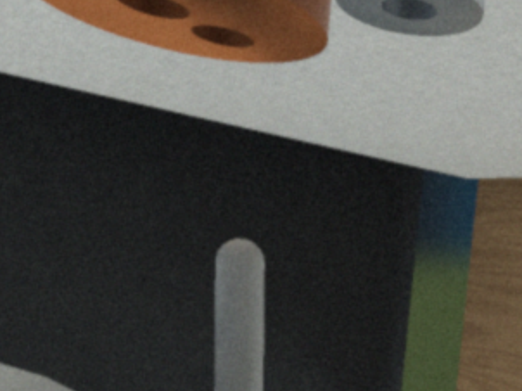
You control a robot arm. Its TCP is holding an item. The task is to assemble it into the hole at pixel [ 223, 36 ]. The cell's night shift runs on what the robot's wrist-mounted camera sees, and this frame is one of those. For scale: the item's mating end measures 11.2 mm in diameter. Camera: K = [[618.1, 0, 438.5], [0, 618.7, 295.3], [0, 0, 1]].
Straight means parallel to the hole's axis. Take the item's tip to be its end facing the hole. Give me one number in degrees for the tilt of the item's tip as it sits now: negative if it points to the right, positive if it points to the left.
+4°
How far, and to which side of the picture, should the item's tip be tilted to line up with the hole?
4° to the right
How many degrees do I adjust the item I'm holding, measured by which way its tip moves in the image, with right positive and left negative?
4°
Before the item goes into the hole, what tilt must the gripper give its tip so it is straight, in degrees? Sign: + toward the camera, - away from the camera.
+4°
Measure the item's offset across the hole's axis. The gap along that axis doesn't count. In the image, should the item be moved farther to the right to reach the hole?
No
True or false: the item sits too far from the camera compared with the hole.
True
